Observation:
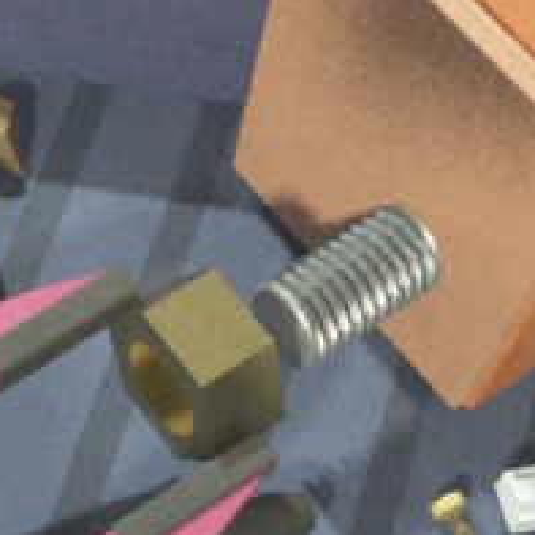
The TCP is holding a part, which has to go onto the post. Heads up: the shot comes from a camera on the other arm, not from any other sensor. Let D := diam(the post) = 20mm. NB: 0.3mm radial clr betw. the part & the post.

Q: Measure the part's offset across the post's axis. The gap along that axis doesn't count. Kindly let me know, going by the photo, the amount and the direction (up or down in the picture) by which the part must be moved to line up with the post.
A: Down, 2.6 mm
